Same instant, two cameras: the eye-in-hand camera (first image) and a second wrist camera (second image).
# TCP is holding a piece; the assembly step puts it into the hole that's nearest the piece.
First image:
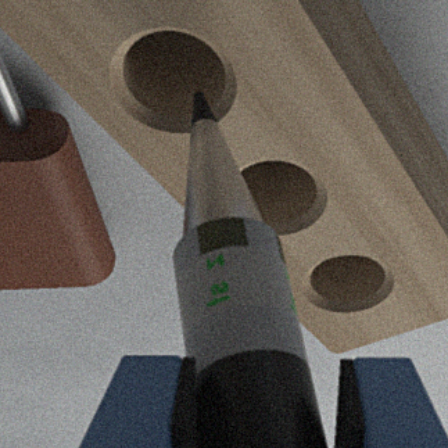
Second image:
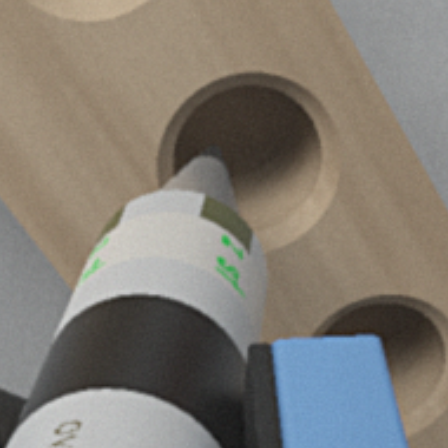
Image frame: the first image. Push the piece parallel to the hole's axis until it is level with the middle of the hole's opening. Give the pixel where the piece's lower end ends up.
(198, 93)

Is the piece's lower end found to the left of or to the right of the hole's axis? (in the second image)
Left

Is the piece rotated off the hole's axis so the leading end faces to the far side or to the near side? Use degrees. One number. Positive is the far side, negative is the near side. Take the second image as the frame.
3

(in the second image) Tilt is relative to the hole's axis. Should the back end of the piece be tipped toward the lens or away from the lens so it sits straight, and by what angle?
Away from the lens, 3°

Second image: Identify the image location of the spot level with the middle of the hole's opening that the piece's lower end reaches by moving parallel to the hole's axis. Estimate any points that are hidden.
(213, 151)

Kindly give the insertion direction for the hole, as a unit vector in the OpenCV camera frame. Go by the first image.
[-0.01, -0.85, 0.52]

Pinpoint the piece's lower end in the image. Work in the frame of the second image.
(213, 152)

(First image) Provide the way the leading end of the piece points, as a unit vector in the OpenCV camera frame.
[-0.18, -0.85, 0.50]

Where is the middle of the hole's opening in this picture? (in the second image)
(249, 167)

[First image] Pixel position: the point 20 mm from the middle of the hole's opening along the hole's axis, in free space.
(164, 170)

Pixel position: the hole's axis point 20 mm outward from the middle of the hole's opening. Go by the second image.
(269, 234)

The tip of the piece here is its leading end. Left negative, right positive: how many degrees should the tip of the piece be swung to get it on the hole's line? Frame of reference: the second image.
-9°

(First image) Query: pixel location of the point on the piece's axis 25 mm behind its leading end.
(218, 205)

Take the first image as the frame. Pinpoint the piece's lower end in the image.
(198, 95)

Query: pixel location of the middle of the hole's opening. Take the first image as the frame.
(173, 83)

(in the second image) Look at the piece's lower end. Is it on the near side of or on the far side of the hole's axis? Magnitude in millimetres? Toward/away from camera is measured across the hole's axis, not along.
Near side, 2.9 mm

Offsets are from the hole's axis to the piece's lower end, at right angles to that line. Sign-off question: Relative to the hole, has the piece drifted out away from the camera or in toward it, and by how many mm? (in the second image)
In toward the camera, 2.9 mm

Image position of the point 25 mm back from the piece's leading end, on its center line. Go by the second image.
(190, 236)
